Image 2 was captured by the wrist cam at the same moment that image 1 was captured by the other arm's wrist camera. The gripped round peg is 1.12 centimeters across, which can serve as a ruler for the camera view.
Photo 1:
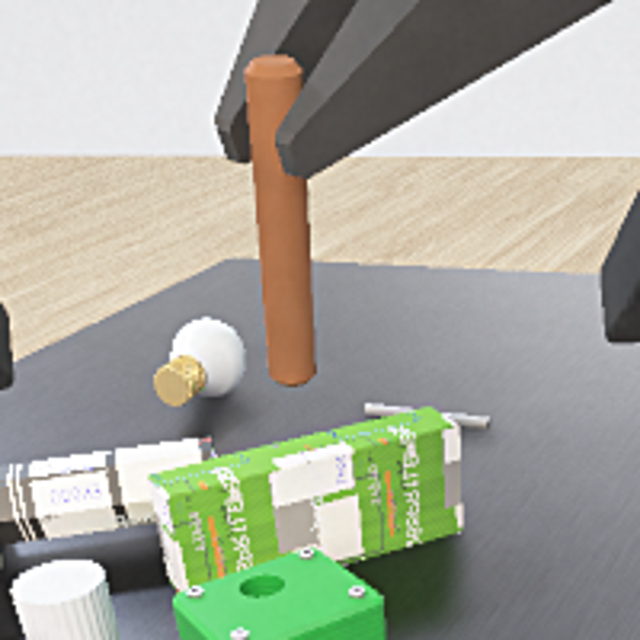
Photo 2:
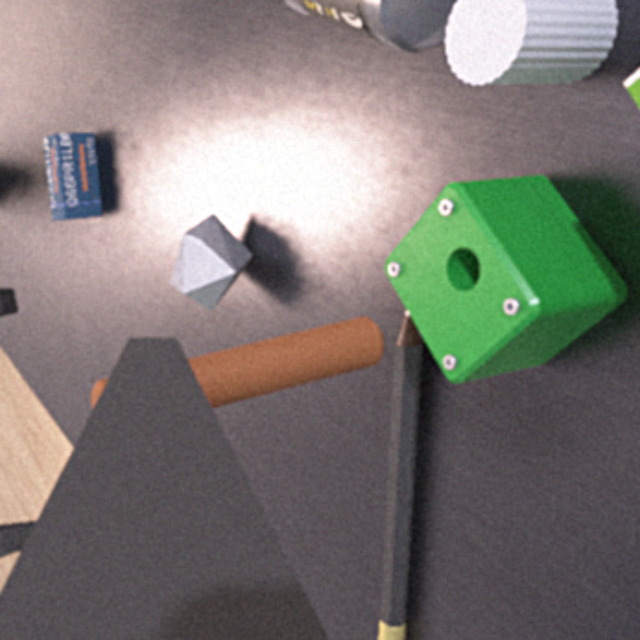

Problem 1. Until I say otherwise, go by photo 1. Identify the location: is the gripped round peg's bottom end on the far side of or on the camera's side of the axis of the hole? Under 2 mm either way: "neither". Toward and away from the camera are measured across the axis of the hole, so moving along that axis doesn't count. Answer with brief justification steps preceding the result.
Photo 1: tip at [292, 379], hole at [261, 586]
Photo 2: tip at [374, 339], hole at [463, 269]
Let g be the gap along the axis, d the offset away from photo 1's camera, and s the offset to the right in photo 1
s ≈ 14.4 mm
In photo 1 it looks 46.3 mm out along the axis: 0.88 g + 0.47 d - 0.01 s = 46.3
In photo 2 it looks 19.5 mm out along the axis: 0.69 g - 0.72 d - 0.1 s = 19.5
Solving: g = 45.2 mm, d = 14.2 mm
Answer: Far side
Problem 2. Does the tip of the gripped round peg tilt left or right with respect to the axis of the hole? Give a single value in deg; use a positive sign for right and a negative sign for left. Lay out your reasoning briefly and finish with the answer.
Tip at [292, 379]
50 mm back along its center line: [278, 139]
If it were straight, that would be at [263, 133]
The difference has a component of 13.0 px right
At about 4.93 px/mm, that's 13.0 / 4.93 = 2.6 mm
Its back end leans asin(2.6 / 50) = 3° that way, so its tip points left
Answer: -3
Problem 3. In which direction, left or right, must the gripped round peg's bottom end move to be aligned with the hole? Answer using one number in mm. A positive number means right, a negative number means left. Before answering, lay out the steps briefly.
Tip at [292, 379], hole at [261, 586]
Gap along the axis ≈ 45.1 mm
Pushed straight in, it lands at [314, 553]
Its miss has a component of 56.2 px right
Scale that way ≈ 3.92 px/mm
Offset = 56.2 / 3.92 = 14.3 mm
Answer: -14.3
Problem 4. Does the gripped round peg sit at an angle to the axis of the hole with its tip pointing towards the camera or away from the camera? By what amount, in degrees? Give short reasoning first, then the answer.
If it were straight, the gripped round peg would be seen about 72° from end-on
It's seen about 64° from end-on
Its back end leans 72 - 64 = 8° towards the camera, so its tip points away from the camera
Answer: 8° away
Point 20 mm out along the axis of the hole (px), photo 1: [249, 511]
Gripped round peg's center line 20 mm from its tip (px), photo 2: [293, 360]
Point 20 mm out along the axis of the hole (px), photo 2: [403, 278]
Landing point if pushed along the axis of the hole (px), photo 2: [520, 312]
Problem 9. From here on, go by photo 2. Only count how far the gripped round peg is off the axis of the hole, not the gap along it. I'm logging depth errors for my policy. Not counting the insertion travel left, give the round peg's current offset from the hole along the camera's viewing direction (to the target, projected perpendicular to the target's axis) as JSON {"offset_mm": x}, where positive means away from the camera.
{"offset_mm": -15.6}
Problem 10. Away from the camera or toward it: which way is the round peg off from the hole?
toward
